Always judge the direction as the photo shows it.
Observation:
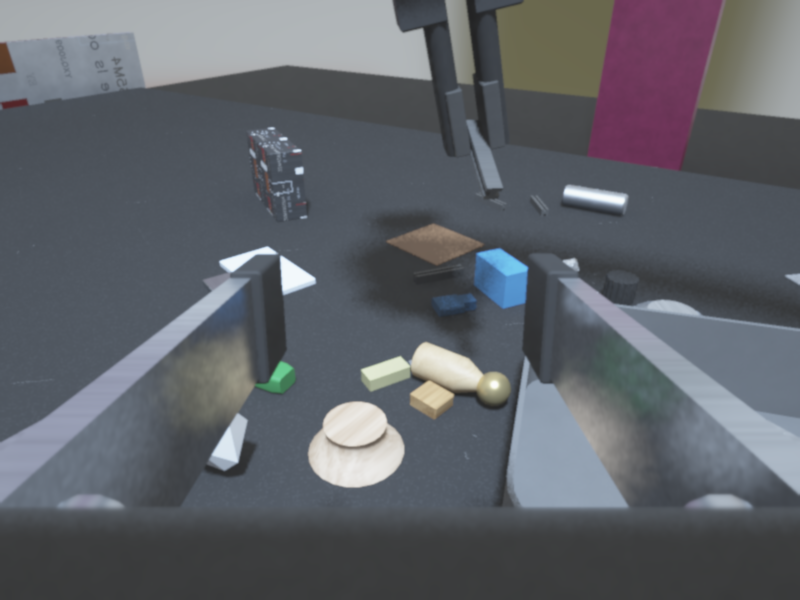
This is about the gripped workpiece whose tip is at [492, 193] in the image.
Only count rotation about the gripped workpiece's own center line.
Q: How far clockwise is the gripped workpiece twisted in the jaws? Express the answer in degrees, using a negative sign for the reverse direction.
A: 17.4
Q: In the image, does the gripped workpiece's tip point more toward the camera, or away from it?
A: Toward
